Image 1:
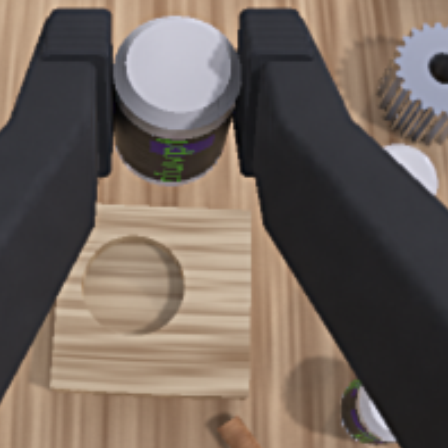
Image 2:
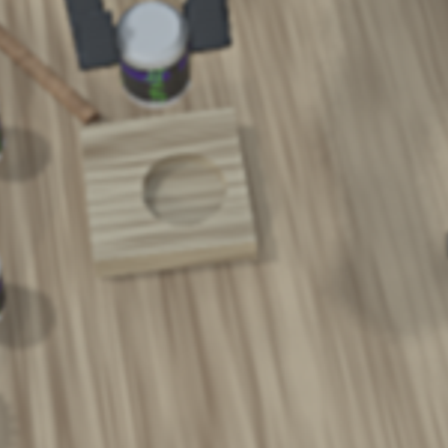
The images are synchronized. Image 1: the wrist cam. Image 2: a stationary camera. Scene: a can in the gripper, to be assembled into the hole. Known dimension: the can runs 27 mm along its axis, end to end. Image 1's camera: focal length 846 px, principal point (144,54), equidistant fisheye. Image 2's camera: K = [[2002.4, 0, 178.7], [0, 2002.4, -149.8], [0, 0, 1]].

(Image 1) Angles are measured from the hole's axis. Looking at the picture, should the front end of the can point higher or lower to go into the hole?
higher

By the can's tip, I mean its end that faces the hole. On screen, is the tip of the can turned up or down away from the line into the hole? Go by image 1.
down

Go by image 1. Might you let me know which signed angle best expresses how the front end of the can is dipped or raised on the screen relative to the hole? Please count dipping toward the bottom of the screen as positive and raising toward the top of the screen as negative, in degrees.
+2°

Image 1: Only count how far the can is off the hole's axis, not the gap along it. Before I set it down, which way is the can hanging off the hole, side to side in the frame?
Right

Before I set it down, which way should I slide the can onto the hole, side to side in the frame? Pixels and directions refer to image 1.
Left

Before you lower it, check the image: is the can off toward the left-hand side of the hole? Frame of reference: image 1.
No

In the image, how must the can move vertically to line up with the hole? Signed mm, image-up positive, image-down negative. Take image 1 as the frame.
-11 mm

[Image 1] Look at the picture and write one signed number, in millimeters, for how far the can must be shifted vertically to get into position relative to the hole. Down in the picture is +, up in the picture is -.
+11 mm

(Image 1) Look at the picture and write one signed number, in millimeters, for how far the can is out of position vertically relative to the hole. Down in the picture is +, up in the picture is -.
-11 mm
